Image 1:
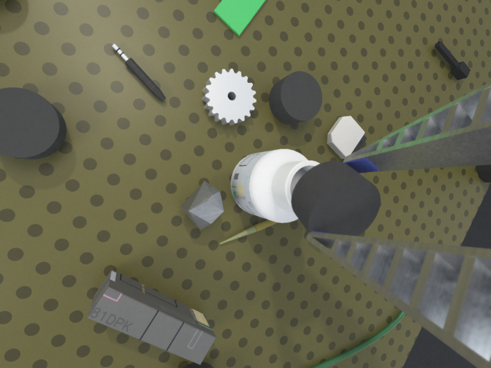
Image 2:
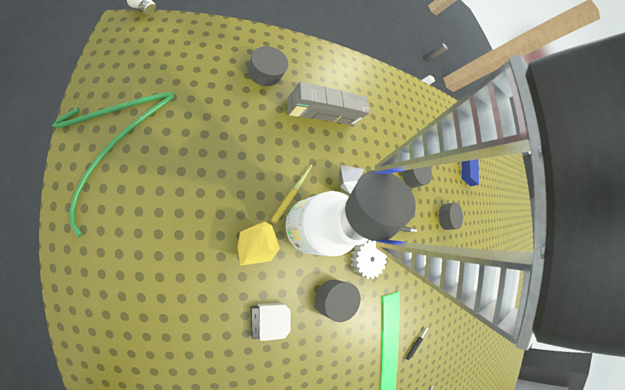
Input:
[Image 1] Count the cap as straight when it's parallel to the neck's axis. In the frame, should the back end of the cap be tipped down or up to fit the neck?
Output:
up
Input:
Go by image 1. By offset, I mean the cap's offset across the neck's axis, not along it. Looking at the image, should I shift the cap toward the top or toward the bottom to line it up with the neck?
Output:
Shift it toward the top of the image.
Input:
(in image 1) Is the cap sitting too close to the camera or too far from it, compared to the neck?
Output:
Too close
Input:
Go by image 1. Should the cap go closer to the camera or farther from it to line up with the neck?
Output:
Farther
